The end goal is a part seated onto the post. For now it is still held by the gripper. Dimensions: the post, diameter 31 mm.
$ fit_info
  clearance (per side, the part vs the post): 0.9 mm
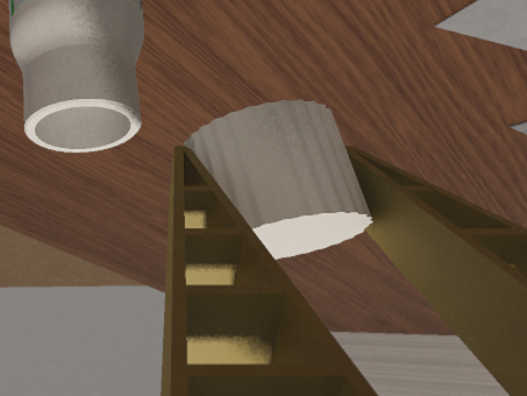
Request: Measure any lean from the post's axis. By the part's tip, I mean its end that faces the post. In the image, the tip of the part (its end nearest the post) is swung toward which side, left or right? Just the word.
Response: left
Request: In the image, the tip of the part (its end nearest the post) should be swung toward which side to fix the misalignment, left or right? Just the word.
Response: right
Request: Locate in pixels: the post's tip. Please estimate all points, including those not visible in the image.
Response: (82,129)
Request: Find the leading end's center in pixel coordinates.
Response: (254,135)
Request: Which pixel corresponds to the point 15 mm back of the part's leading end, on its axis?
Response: (272,189)
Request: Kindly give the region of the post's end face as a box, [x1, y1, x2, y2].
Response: [26, 102, 138, 152]
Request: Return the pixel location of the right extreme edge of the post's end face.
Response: (139,122)
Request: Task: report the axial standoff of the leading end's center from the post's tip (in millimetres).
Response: 3.6
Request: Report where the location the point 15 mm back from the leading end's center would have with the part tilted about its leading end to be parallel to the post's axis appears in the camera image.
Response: (265,189)
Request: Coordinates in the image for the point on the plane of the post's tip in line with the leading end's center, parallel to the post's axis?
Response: (252,123)
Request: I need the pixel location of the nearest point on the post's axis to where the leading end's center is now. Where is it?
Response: (83,141)
